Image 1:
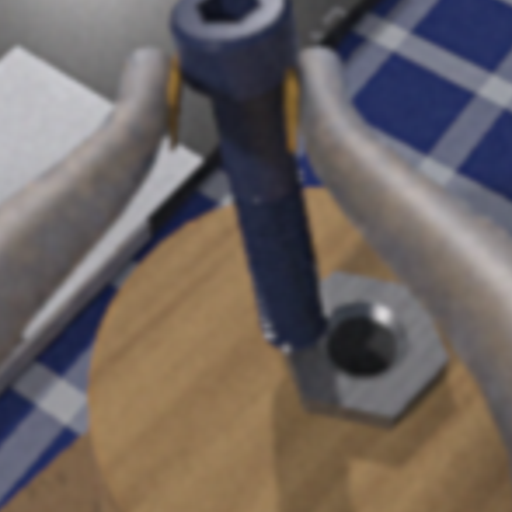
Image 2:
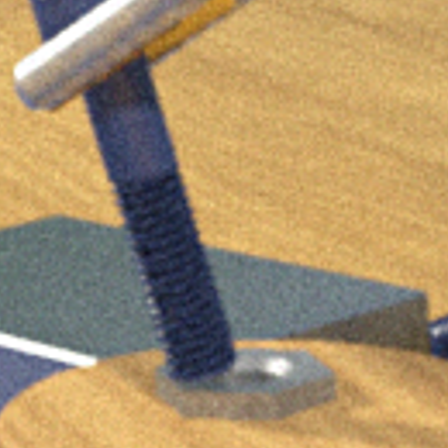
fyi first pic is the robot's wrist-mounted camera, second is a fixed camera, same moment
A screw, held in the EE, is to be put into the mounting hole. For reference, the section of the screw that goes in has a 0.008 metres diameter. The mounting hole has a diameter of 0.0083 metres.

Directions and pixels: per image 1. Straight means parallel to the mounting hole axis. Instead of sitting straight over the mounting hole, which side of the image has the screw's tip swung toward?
Right

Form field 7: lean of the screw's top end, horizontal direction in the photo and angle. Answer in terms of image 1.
Left, 11°

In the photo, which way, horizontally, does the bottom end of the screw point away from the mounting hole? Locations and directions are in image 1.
Right

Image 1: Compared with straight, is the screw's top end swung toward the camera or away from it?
The top end is swung away from the camera.

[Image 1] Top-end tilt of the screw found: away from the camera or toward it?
The top end is tilted 10° away from the camera.

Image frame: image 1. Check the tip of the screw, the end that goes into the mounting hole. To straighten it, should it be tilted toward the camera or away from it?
Away from it

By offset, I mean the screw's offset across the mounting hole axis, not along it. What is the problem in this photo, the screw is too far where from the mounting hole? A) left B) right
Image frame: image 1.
A

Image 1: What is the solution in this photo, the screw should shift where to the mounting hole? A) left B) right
B
